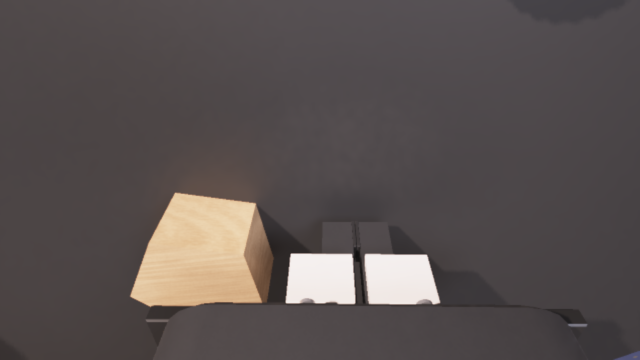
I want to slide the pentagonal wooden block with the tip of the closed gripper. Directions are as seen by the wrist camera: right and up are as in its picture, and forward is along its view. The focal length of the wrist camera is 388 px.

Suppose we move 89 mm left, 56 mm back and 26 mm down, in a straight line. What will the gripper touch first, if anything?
The pentagonal wooden block

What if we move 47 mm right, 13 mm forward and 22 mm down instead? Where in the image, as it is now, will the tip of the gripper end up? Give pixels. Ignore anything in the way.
(455, 273)

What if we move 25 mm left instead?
(294, 229)
